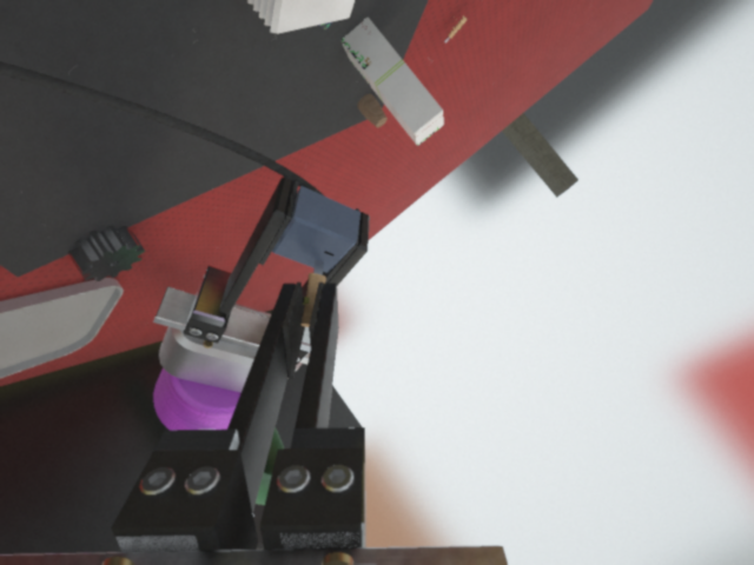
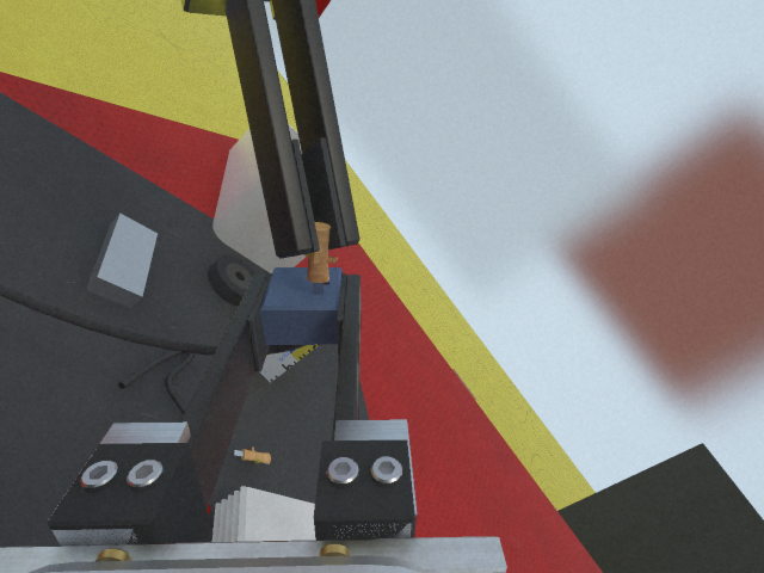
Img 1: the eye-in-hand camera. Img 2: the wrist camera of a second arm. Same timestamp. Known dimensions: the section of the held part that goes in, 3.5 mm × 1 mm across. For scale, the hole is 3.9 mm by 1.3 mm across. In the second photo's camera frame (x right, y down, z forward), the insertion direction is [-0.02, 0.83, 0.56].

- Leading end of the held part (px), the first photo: (319, 261)
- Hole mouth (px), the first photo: (329, 253)
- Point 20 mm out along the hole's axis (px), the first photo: (322, 297)
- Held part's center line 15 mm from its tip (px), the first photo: (314, 295)
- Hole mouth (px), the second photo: (323, 283)
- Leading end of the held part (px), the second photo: (318, 293)
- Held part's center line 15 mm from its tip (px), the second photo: (318, 258)
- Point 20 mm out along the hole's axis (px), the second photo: (319, 232)
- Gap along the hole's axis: 0 mm
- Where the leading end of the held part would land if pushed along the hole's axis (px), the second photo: (318, 294)
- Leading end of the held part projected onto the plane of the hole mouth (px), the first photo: (319, 260)
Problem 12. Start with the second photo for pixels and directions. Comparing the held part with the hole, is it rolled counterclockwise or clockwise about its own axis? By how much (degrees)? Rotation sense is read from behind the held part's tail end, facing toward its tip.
Can't tell exactly from this view: somewhere between 22° clockwise and 28° counterclockwise. A closer look or another angle would help.
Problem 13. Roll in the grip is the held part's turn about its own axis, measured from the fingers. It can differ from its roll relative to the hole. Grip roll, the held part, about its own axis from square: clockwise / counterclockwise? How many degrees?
Hard to tell from this view: probably between 49° clockwise and 1° counterclockwise. A closer look or another angle would help.
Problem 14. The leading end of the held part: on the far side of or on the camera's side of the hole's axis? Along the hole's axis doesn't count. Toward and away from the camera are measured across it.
Camera's side
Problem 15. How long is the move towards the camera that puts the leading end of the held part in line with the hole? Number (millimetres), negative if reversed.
-6
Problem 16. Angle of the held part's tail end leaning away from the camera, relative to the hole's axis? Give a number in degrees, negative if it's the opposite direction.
-9
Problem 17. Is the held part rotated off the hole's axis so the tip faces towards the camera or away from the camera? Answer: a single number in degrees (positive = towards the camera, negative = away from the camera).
-9
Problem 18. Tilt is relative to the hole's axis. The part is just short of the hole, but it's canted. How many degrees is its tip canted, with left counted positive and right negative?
+3°
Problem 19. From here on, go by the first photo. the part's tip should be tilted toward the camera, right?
no
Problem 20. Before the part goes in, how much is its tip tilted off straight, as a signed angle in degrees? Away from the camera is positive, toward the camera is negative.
-9°
